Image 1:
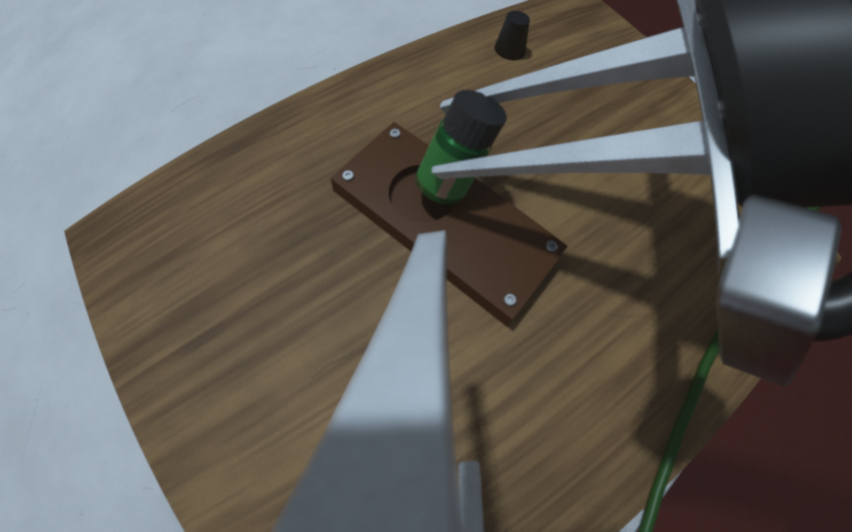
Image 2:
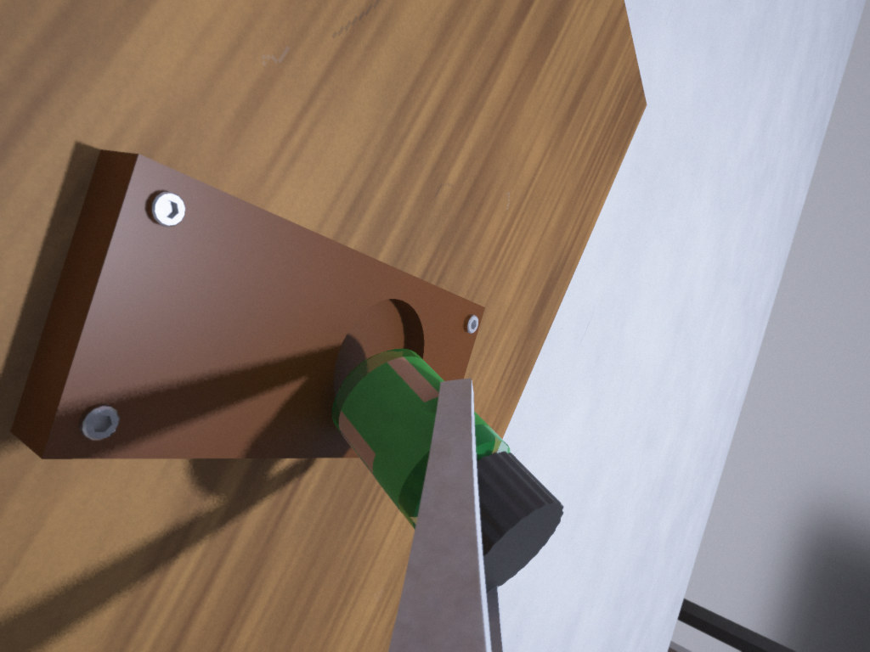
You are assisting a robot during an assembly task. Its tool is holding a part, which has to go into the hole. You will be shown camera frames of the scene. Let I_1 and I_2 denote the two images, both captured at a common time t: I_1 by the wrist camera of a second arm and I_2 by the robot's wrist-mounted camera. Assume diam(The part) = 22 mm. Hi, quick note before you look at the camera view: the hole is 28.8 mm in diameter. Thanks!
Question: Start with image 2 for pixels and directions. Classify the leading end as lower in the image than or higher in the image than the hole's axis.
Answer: lower
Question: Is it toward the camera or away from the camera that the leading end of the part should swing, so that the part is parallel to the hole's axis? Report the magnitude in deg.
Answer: toward, 1 deg
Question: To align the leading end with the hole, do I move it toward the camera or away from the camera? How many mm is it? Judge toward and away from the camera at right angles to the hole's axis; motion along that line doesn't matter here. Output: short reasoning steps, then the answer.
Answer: Image 2: leading end at (374, 386), hole at (382, 363)
Image 1: leading end at (438, 187), hole at (422, 192)
Let g be the gap along the axis, d the offset away from image 2's camera, and s the offset downward in image 2
s ≈ 5.1 mm
In image 2 it looks 0.0 mm out along the axis: 0.79 g + 0.62 d - 0.02 s = 0.0
In image 1 it looks 6.6 mm across the axis (right is positive): -0.75 d + 0.66 s = 6.6
Solving: g = 3.5 mm, d = -4.3 mm
So: away, 4.3 mm
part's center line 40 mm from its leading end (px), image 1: (477, 114)
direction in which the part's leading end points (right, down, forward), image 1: [-0.33, 0.57, 0.75]
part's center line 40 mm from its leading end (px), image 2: (502, 533)
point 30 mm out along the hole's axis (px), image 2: (501, 406)
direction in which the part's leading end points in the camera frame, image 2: [-0.59, -0.55, 0.59]
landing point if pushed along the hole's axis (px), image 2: (362, 381)
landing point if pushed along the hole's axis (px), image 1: (438, 192)
